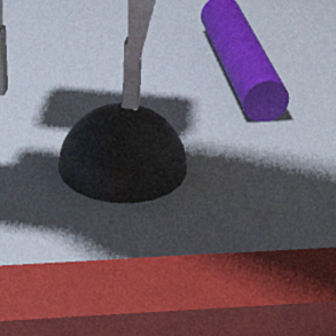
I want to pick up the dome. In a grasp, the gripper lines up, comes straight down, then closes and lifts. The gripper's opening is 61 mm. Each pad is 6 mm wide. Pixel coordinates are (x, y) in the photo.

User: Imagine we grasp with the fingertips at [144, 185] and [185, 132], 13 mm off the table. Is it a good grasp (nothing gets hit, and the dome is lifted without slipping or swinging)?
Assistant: No.
